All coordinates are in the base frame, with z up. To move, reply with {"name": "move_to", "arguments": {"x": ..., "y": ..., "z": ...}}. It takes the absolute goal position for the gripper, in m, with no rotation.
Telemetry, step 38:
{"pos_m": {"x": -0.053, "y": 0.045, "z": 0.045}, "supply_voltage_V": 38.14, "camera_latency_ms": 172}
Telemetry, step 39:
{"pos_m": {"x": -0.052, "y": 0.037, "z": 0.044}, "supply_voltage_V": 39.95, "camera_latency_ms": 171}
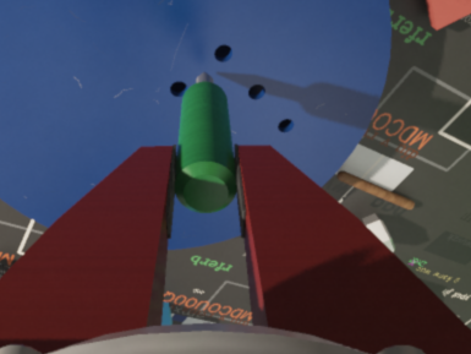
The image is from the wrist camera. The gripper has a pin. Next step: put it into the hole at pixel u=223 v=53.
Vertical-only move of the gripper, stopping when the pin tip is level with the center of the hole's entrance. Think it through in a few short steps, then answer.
Now at {"x": -0.052, "y": 0.037, "z": 0.044}
Move by {"x": 0.000, "y": 0.000, "z": -0.003}
x: -0.052 + 0.000 = -0.052
y: 0.037 + 0.000 = 0.037
z: 0.044 - 0.003 = 0.041
Answer: {"name": "move_to", "arguments": {"x": -0.052, "y": 0.037, "z": 0.041}}

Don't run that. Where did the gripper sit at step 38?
{"x": -0.053, "y": 0.045, "z": 0.045}
